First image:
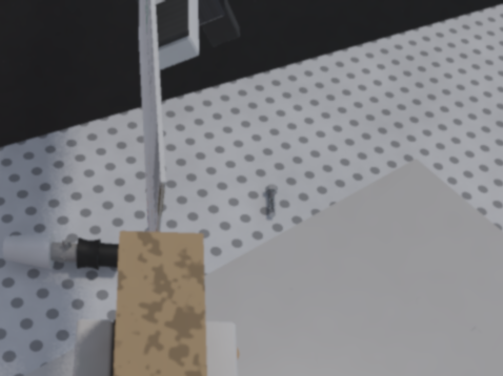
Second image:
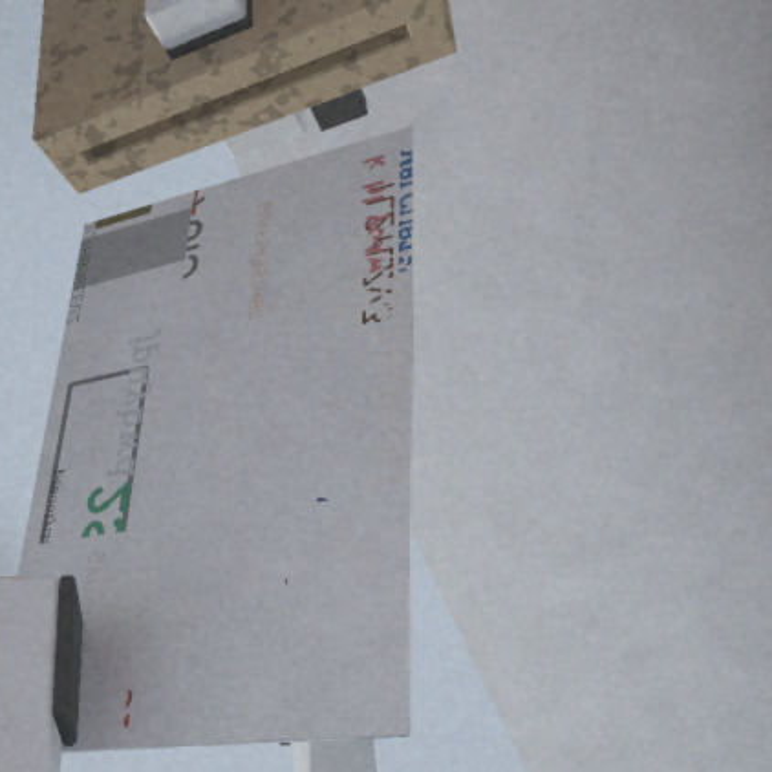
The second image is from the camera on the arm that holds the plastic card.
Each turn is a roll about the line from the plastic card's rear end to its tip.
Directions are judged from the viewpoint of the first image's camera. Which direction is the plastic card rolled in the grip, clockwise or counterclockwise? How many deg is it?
30.0° clockwise
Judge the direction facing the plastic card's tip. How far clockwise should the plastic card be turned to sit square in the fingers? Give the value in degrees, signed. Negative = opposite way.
-30.0
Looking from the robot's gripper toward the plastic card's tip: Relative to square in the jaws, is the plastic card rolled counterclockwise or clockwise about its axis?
counterclockwise
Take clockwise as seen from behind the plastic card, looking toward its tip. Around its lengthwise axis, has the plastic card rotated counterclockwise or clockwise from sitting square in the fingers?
counterclockwise
